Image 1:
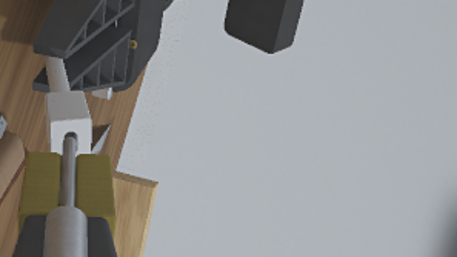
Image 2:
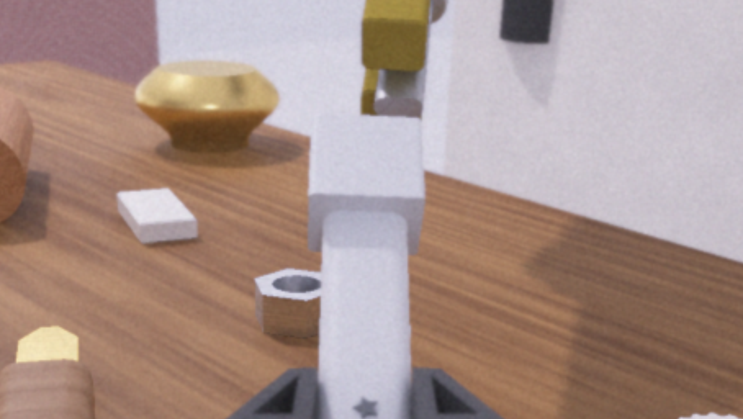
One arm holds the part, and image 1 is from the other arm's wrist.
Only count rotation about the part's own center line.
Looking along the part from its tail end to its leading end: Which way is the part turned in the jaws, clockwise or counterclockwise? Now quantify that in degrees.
clockwise, 3°
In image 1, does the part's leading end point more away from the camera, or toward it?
toward
